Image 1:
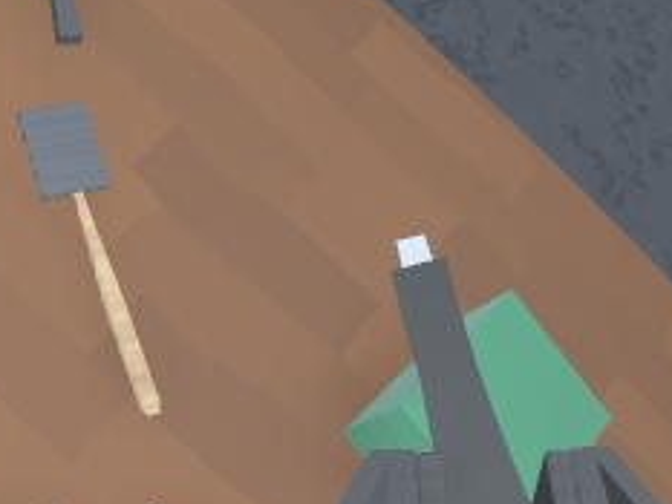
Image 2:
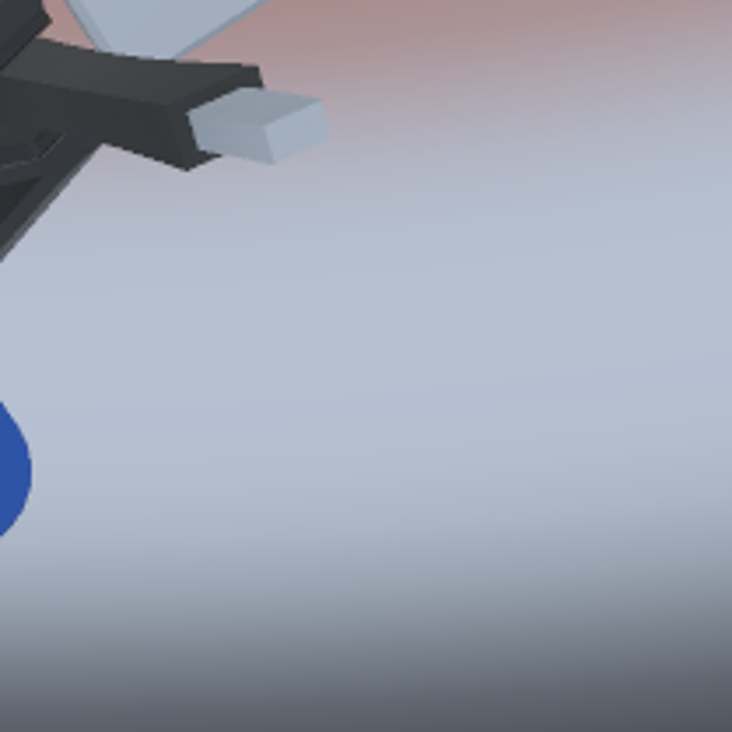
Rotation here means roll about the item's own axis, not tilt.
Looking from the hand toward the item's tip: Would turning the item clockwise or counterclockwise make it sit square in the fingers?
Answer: Clockwise
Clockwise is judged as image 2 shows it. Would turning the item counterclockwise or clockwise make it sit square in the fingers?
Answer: Counterclockwise
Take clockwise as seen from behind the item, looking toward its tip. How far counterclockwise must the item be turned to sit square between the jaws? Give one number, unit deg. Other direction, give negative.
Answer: -15
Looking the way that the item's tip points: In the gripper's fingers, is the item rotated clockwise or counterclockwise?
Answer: Counterclockwise
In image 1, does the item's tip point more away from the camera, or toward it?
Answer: Away
